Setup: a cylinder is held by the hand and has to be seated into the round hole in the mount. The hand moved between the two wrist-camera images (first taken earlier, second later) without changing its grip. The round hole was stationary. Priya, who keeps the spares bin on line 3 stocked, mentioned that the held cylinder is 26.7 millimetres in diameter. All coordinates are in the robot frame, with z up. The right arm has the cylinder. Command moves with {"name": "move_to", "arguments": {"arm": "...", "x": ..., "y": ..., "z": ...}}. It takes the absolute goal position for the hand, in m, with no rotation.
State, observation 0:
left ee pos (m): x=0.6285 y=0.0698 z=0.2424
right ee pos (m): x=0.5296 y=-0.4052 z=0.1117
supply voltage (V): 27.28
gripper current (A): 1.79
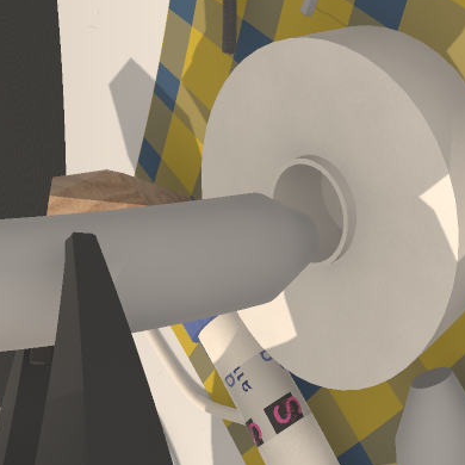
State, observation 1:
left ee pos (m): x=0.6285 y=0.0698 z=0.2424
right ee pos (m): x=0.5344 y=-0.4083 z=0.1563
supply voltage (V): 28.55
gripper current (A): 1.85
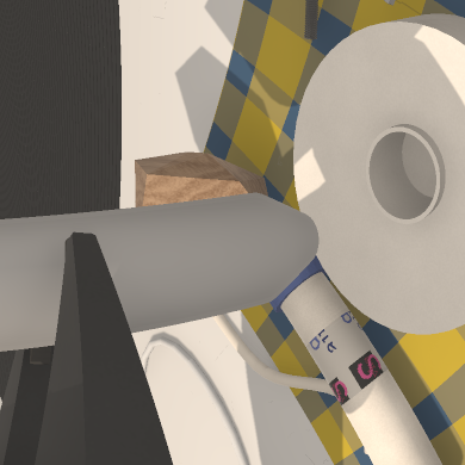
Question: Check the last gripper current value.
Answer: 1.85 A
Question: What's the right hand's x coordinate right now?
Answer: 0.5344
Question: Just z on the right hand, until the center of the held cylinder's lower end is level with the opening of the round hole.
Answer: {"name": "move_to", "arguments": {"arm": "right", "x": 0.5344, "y": -0.4083, "z": 0.1018}}
